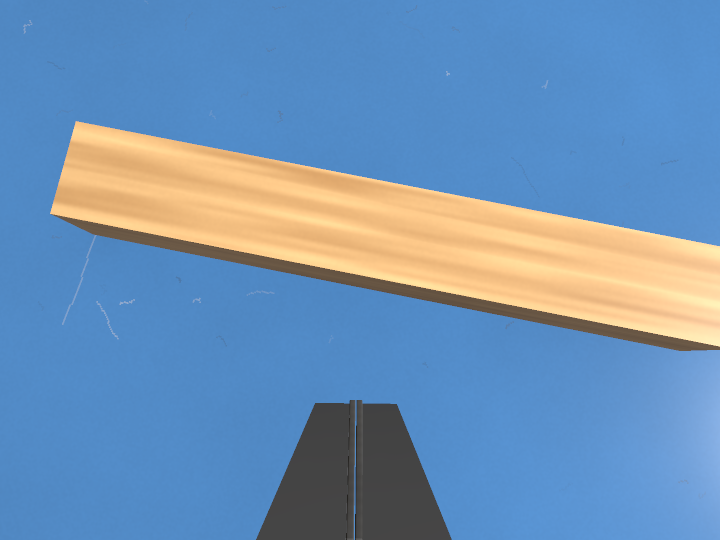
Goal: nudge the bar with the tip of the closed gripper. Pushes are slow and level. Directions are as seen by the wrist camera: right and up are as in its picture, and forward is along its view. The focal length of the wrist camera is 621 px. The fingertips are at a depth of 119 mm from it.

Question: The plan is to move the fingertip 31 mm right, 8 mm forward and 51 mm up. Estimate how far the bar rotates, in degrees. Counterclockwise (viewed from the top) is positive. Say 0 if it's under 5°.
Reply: 26

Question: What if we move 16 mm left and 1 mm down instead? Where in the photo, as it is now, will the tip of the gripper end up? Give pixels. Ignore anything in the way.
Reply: (273, 439)
